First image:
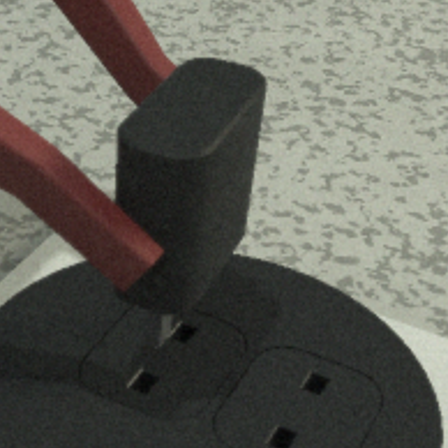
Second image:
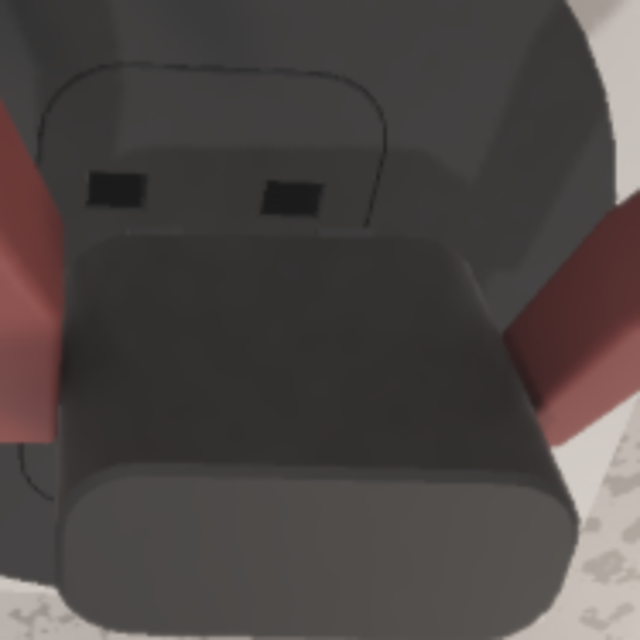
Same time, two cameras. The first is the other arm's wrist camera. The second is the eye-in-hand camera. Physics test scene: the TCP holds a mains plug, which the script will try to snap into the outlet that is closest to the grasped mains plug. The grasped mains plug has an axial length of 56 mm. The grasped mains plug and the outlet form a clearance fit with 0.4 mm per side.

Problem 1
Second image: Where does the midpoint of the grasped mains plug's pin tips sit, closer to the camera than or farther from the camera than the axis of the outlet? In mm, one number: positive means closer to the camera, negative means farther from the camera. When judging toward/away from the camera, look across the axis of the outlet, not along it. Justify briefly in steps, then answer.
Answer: The second image: tip at (247, 240), outlet at (203, 196)
The first image: tip at (175, 313), outlet at (164, 356)
Let g be the gap along the axis, d the offset away from the second image's camera, and s the offset to the right in the second image
s ≈ 4.2 mm
In the second image it looks 6.1 mm out along the axis: 0.48 g + 0.88 d - 0.02 s = 6.1
In the first image it looks 10.7 mm out along the axis: 0.75 g - 0.07 d + 0.65 s = 10.7
Solving: g = 10.7 mm, d = 1.2 mm
So: -1.2
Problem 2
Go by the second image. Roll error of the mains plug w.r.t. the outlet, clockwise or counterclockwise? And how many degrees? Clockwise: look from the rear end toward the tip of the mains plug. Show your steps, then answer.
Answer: Across its tip, its midline runs from (128, 238) to (369, 241)
Matched to the outlet, that would run from (128, 233) to (367, 246)
So it's rolled about 3° counterclockwise
So: counterclockwise, 3 deg
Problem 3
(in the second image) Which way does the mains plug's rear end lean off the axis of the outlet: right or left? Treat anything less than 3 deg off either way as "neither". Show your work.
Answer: Tip at (247, 240)
50 mm back along its center line: (301, 517)
If it were straight, that would be at (307, 521)
The difference has a component of 5.8 px left
At about 11.56 px/mm, that's 5.8 / 11.56 = 0.5 mm
Its rear end leans asin(0.5 / 50) = 1° that way, so its tip points right
So: neither
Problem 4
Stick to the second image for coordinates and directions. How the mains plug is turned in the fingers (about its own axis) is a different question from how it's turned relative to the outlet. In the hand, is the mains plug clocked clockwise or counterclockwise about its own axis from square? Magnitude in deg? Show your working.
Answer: Across its tip, its midline runs from (128, 238) to (369, 241)
Square in the fingers, that would run from (128, 238) to (369, 241)
So it's rolled about 0°
So: 0 deg
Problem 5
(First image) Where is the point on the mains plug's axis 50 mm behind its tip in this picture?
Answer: (193, 128)
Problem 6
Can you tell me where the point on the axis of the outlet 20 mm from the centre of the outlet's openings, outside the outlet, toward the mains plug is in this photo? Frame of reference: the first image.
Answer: (171, 292)
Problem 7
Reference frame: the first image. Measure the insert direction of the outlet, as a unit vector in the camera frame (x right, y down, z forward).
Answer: [-0.05, 0.71, 0.70]
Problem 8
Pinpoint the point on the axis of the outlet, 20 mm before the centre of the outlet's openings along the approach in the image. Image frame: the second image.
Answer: (217, 279)
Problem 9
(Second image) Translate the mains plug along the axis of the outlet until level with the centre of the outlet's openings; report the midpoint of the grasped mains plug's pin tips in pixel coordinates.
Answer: (238, 197)
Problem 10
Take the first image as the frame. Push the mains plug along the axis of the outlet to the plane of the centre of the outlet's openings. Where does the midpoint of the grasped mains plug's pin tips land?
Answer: (172, 346)
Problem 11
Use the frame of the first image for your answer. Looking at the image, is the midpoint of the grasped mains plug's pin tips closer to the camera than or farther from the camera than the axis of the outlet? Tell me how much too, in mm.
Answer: farther, 4.1 mm
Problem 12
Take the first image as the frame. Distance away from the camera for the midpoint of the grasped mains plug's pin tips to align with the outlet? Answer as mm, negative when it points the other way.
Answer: -4.1
